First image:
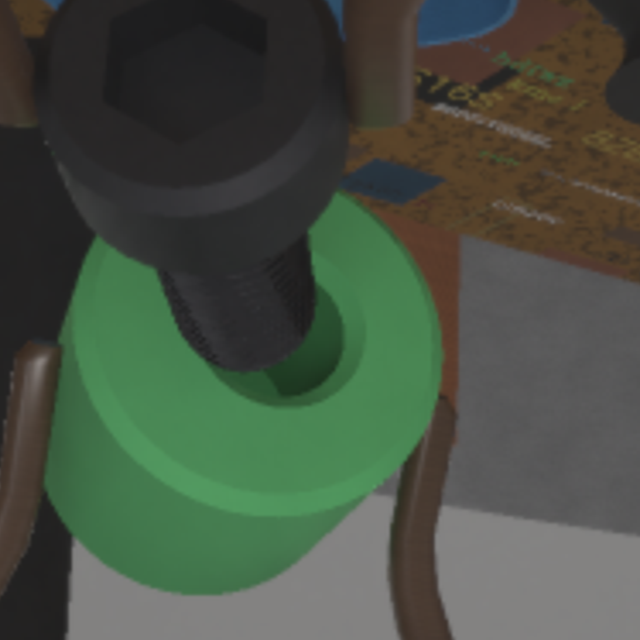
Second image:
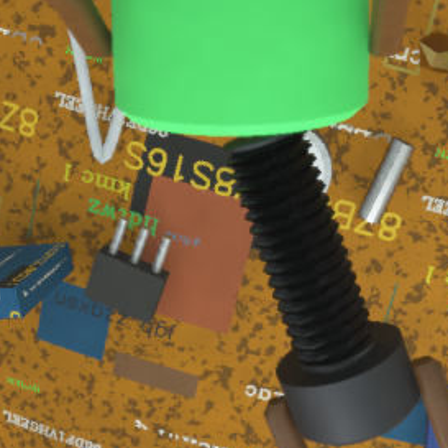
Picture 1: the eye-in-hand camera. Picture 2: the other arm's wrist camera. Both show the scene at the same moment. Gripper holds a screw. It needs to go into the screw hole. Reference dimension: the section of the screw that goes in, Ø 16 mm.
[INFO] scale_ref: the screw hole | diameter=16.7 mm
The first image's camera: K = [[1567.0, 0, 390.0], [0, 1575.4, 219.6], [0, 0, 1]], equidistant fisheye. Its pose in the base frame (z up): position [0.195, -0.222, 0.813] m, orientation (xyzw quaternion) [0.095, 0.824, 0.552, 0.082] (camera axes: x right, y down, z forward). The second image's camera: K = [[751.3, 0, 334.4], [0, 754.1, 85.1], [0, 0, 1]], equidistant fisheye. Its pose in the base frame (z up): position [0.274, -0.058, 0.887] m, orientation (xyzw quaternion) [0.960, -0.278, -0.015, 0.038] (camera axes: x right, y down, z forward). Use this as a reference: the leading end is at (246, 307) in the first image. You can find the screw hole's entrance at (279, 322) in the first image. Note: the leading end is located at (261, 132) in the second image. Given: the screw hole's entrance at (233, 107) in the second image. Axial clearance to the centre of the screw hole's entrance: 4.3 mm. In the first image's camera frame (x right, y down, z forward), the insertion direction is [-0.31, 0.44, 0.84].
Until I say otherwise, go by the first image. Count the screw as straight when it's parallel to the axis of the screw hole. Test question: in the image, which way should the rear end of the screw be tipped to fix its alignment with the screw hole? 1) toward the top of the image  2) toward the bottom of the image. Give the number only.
1

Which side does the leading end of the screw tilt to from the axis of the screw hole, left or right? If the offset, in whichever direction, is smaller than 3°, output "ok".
right

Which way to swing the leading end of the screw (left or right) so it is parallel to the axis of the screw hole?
left

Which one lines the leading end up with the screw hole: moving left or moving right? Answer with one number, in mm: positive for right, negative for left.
5.0

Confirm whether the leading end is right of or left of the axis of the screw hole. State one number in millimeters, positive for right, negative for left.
-5.0
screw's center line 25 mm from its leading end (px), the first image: (224, 221)
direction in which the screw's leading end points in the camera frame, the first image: [0.00, 0.38, 0.93]
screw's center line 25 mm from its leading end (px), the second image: (306, 263)
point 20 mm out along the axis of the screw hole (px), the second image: (237, 215)
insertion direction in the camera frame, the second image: [0.00, -0.98, -0.17]
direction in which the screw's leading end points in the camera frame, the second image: [-0.31, -0.95, -0.08]
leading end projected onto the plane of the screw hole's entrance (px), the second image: (261, 108)
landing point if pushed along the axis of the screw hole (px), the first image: (237, 322)
